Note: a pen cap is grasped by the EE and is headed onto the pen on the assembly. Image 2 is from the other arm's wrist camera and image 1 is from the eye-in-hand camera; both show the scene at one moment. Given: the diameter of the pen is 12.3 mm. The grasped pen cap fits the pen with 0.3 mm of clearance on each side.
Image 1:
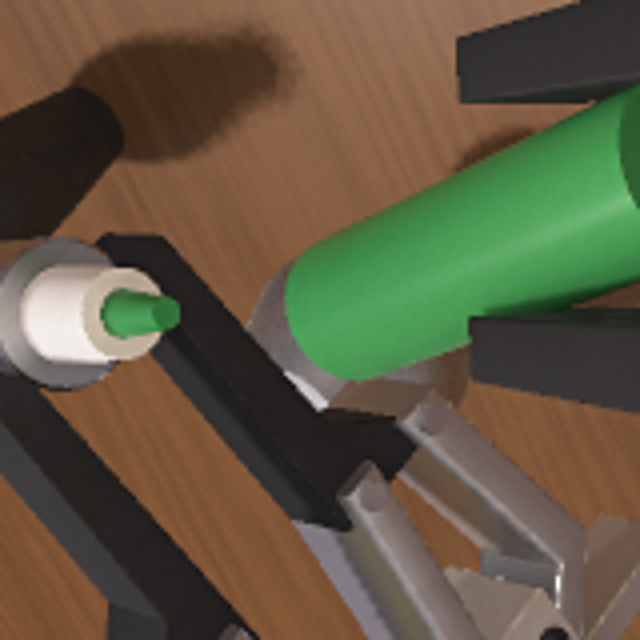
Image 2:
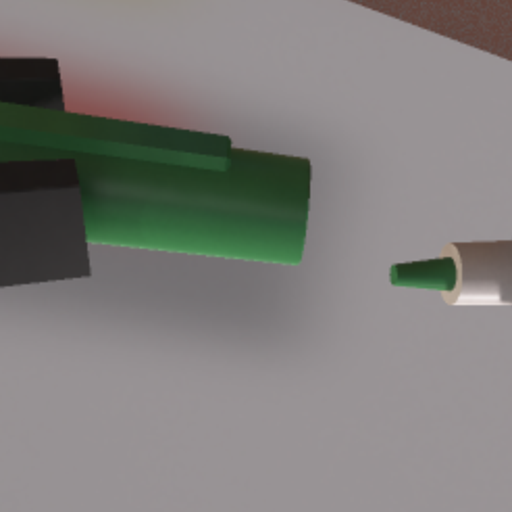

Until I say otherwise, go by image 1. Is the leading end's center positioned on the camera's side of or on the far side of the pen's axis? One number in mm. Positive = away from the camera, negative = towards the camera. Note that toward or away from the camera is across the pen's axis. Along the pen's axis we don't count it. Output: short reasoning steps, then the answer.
Image 1: leading end at x=348, y=309, pen at x=166, y=313
Image 2: leading end at x=304, y=212, pen at x=393, y=274
Let g be the gap along the axis, d the offset away from image 1's camera, and s the offset downward in image 1
s ≈ -0.3 mm
In image 1 it looks 20.0 mm out along the axis: 0.47 g + 0.88 d = 20.0
In image 2 it looks 13.4 mm out along the axis: 0.94 g - 0.24 d - 0.25 s = 13.4
Solving: g = 17.6 mm, d = 13.3 mm
Answer: +13.3
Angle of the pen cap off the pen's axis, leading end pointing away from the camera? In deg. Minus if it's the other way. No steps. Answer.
+2
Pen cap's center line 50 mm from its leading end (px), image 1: x=637, y=186
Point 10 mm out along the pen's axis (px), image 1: x=210, y=312
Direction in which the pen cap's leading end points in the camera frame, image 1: [-0.58, 0.19, 0.79]
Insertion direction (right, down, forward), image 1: [-0.62, -0.02, 0.78]
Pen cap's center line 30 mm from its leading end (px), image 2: x=91, y=185
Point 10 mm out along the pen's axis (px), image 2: x=336, y=275
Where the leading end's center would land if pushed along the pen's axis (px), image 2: x=410, y=214
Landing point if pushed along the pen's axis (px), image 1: x=266, y=310
